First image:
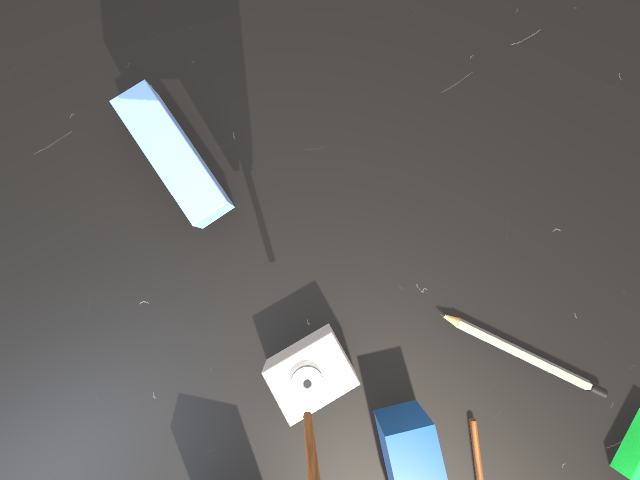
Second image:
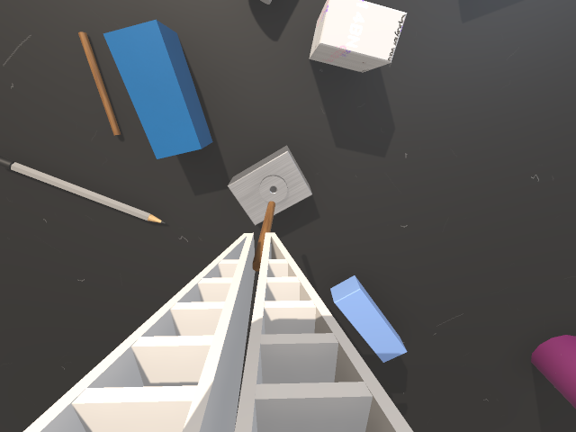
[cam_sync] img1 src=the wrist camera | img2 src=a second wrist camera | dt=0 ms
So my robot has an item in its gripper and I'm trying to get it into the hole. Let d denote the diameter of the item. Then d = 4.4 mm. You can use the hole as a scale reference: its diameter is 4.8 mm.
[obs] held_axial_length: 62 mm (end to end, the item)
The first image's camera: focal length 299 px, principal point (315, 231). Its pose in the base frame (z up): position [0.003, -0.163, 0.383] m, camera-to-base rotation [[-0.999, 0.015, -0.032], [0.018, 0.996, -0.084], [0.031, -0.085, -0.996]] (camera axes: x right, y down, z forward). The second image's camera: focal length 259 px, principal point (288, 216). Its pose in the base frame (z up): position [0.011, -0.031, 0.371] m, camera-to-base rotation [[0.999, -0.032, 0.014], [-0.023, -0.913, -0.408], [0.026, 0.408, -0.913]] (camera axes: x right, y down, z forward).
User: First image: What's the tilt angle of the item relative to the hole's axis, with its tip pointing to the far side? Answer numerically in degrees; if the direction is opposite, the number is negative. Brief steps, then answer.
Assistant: If it were straight, the item would be seen about 27° from end-on
It's seen about 27° from end-on
Its back end leans 27 - 27 = 0°
Final answer: 0

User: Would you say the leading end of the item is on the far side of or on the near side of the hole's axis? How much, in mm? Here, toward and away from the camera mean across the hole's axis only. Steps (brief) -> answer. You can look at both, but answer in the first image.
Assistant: The first image: tip at (307, 416), hole at (307, 384)
The second image: tip at (271, 204), hole at (273, 189)
Let g be the gap along the axis, d the offset away from the first image's camera, and s the offset to the right in the first image
s ≈ 0.1 mm
In the first image it looks 13.9 mm out along the axis: 0.38 g + 0.93 d = 13.9
In the second image it looks 8.6 mm out along the axis: 0.31 g - 0.94 d + 0.11 s = 8.6
Solving: g = 32.6 mm, d = 1.6 mm
Final answer: 1.6 mm to the far side

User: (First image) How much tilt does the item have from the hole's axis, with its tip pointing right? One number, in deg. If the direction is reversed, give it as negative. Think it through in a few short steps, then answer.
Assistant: Tip at (307, 416)
30 mm back along its center line: (311, 457)
If it were straight, that would be at (307, 457)
The difference has a component of 3.9 px right
At about 2.59 px/mm, that's 3.9 / 2.59 = 1.5 mm
Its back end leans asin(1.5 / 30) = 3° that way, so its tip points left
Final answer: -3
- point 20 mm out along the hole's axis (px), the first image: (307, 400)
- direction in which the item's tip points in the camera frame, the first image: [-0.08, 0.08, 0.99]
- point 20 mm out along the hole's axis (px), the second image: (272, 199)
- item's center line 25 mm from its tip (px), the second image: (267, 223)
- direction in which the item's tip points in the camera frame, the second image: [0.02, -0.41, 0.91]
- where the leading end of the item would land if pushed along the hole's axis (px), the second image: (273, 187)
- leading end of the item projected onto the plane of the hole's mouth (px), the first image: (307, 387)
